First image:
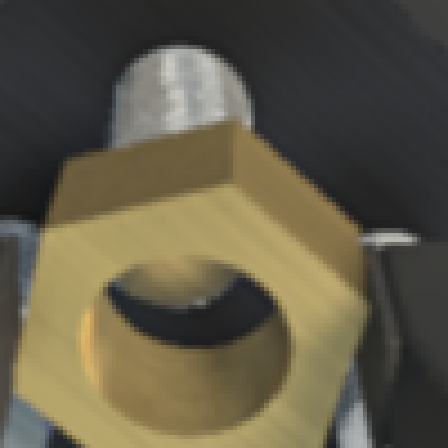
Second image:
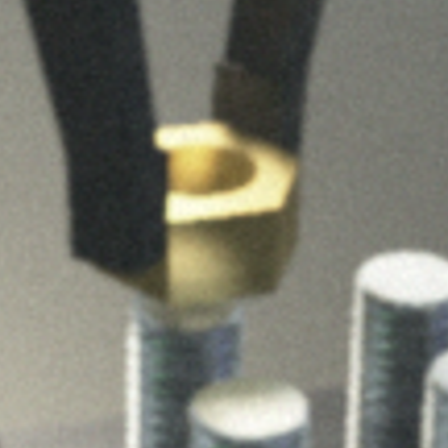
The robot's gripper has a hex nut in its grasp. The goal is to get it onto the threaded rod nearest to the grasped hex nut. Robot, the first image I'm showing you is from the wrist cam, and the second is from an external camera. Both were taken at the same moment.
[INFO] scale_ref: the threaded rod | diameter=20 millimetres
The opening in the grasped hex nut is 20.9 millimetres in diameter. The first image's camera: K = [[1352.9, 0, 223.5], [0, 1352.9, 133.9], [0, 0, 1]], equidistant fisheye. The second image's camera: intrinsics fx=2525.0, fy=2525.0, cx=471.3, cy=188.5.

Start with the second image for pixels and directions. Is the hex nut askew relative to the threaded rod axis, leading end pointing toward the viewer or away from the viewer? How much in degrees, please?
Away, 2.1°
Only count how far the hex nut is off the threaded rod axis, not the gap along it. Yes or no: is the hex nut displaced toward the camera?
No
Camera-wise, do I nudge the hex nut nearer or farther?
nearer
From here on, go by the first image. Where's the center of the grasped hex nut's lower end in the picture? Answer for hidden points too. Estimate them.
[194, 268]
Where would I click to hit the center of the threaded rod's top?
[174, 235]
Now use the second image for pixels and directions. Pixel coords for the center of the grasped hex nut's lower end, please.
[197, 257]
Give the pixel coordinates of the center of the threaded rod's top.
[188, 302]
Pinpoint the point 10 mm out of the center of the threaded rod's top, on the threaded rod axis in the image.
[189, 251]
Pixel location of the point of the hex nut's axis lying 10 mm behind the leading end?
[197, 206]
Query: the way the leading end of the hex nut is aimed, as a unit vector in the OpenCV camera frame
[-0.06, 0.89, 0.46]
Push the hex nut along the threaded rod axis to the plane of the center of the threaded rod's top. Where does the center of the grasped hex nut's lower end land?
[196, 297]
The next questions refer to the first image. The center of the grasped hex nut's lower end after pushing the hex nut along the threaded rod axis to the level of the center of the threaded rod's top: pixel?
[194, 236]
